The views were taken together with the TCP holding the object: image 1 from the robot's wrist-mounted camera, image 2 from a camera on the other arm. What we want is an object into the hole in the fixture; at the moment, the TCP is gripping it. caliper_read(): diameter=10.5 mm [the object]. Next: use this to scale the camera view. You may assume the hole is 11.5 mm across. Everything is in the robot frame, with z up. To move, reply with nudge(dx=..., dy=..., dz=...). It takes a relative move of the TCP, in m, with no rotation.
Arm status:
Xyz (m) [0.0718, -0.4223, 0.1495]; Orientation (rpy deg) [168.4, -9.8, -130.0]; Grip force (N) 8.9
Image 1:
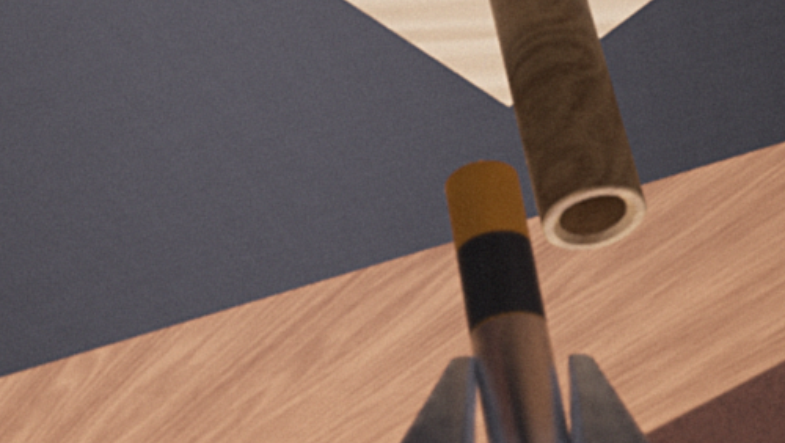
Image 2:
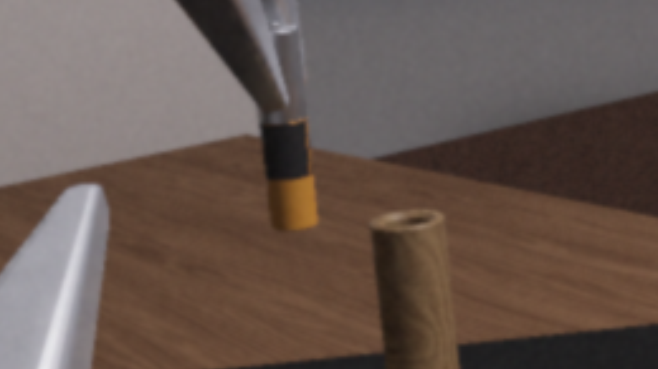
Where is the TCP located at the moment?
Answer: [0.0718, -0.4223, 0.1495]
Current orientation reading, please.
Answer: [168.4, -9.8, -130.0]
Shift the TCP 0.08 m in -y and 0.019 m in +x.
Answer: nudge(dx=0.0190, dy=-0.0800, dz=0.0000)
